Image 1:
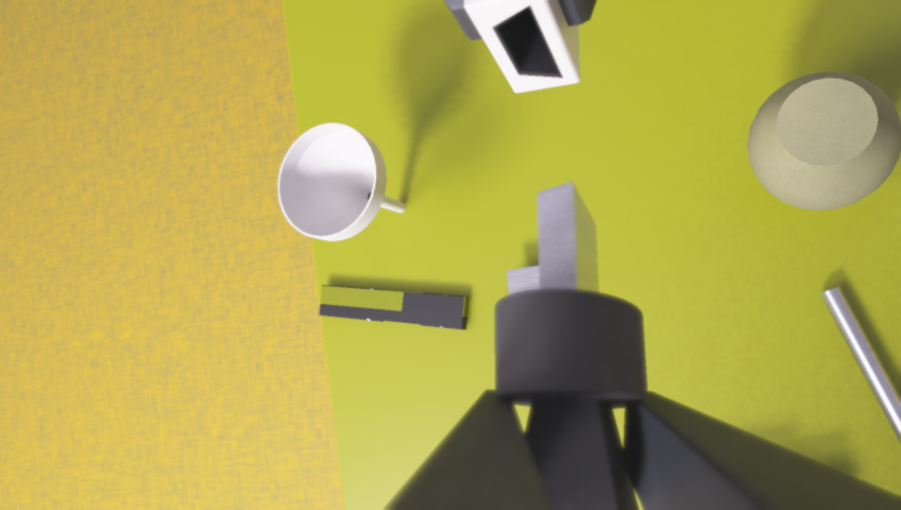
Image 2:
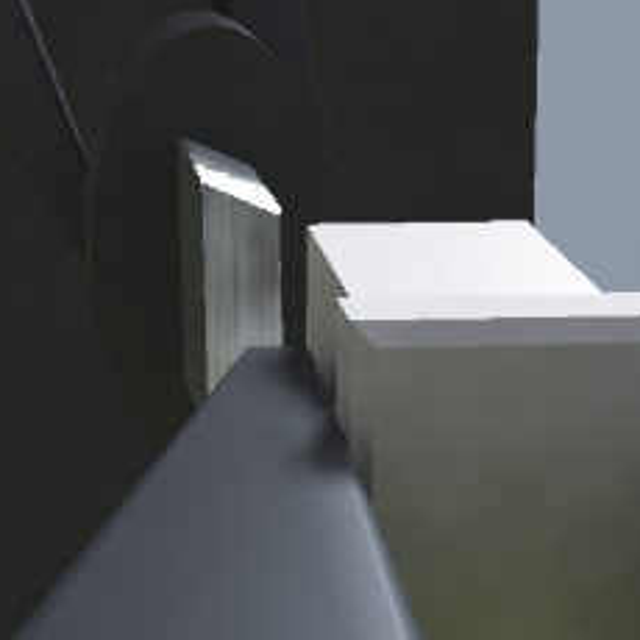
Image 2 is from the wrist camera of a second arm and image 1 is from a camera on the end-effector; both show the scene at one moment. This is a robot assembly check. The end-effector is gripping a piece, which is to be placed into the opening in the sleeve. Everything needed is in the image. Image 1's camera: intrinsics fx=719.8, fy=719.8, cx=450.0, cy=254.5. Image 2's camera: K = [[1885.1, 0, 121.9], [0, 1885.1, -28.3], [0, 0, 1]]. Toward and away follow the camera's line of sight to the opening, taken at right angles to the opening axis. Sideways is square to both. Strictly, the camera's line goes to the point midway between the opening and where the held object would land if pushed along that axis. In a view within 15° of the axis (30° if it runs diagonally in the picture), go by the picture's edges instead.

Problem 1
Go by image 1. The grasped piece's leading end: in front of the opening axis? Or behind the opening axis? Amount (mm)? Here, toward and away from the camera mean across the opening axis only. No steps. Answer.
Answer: 2 mm in front
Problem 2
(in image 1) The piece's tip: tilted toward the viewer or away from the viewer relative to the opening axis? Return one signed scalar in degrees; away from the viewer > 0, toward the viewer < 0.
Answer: -2
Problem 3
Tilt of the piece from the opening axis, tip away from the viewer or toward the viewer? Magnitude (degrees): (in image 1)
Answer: 2° toward
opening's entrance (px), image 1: [526, 48]
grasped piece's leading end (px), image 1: [566, 204]
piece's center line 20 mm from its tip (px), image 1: [571, 331]
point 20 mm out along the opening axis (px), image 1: [526, 155]
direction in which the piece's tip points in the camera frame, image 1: [0.01, -0.96, 0.27]
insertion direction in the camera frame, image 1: [0.03, -0.95, 0.30]
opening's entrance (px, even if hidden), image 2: [411, 455]
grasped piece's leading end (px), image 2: [243, 308]
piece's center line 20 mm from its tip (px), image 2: [212, 246]
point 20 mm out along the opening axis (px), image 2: [352, 346]
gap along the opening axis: 29 mm
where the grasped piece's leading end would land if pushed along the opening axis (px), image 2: [301, 458]
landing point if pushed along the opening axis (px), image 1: [563, 41]
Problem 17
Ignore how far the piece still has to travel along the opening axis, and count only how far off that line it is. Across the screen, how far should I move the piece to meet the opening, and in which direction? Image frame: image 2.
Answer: 6 mm to the right
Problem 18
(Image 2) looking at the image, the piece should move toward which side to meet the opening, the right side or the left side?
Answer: the right side
